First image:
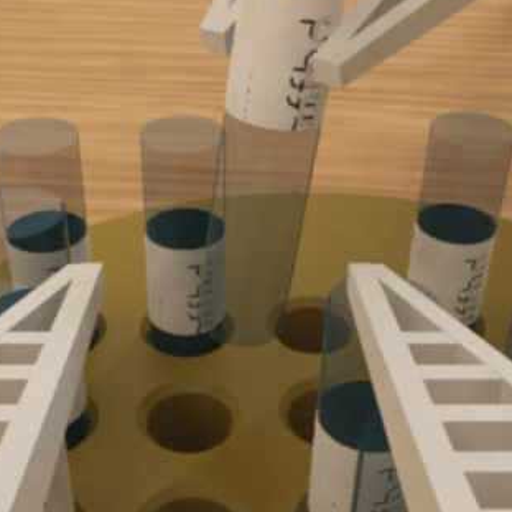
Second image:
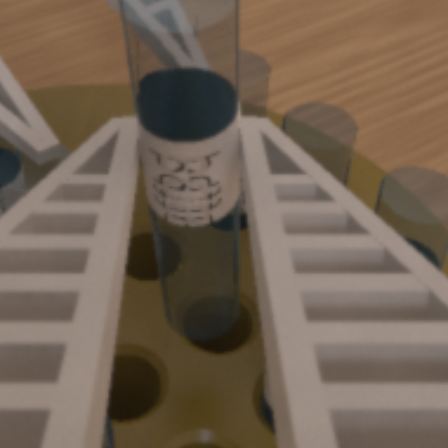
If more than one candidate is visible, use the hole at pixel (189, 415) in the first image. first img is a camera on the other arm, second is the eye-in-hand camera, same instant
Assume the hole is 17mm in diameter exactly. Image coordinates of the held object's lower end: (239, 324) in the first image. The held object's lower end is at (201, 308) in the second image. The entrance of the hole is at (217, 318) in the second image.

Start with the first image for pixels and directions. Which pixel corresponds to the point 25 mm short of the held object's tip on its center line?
(258, 204)
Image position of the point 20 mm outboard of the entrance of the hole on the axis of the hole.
(187, 333)
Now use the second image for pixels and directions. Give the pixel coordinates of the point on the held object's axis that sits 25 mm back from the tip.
(197, 242)
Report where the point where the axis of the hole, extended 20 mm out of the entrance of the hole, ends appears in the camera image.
(220, 264)
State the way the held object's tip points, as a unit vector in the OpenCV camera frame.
[0.05, 0.66, 0.75]
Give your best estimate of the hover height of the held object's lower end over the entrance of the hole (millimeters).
17.6
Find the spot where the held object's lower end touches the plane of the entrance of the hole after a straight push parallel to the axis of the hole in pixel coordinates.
(201, 355)
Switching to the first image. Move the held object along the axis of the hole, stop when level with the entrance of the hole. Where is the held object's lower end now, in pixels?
(237, 394)
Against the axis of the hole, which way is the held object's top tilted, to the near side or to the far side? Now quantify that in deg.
5° to the far side
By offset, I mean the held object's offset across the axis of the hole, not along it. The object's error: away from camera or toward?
Away from the camera.
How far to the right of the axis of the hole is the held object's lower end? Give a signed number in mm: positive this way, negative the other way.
+9.5
